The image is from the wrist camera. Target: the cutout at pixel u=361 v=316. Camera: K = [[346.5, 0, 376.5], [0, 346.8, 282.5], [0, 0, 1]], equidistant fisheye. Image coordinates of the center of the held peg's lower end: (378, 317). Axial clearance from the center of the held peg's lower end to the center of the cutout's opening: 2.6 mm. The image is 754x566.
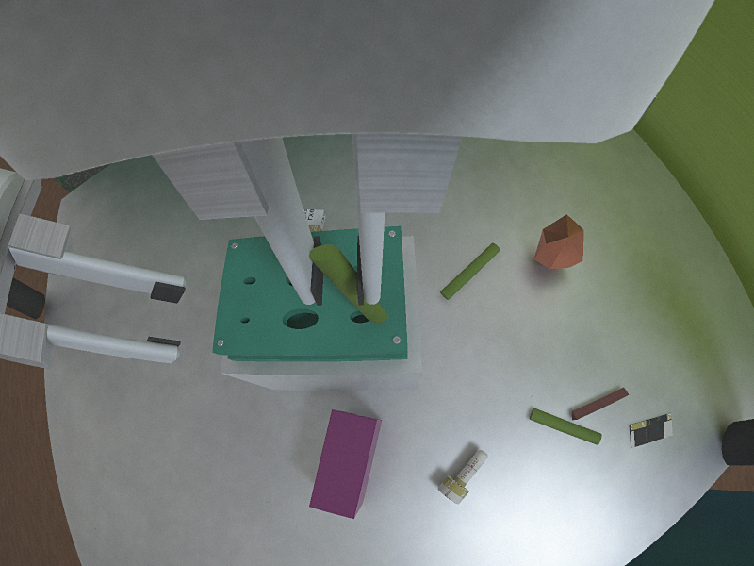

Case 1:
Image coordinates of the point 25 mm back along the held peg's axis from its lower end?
(365, 302)
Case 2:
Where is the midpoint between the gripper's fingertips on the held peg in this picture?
(341, 279)
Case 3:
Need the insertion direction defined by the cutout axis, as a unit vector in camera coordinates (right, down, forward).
[0.08, 0.39, 0.92]
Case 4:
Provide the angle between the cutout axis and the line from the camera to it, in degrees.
18.8
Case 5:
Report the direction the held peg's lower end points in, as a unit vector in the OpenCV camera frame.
[0.24, 0.37, 0.90]
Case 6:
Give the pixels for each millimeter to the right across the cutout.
1.9
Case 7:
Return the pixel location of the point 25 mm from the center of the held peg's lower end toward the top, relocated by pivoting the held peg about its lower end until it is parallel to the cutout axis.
(373, 301)
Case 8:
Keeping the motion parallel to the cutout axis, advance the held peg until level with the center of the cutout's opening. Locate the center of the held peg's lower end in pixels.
(378, 318)
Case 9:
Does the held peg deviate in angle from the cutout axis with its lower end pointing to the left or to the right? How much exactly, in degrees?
9.0° right
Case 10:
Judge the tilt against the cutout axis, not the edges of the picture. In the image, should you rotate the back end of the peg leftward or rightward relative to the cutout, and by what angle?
Rightward, 9.0°
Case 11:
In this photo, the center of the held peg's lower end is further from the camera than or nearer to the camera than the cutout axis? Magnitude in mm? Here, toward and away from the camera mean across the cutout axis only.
4.3 mm nearer
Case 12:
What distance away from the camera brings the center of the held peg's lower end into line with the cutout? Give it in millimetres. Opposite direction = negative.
4.3
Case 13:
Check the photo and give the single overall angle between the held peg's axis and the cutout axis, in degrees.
9.2
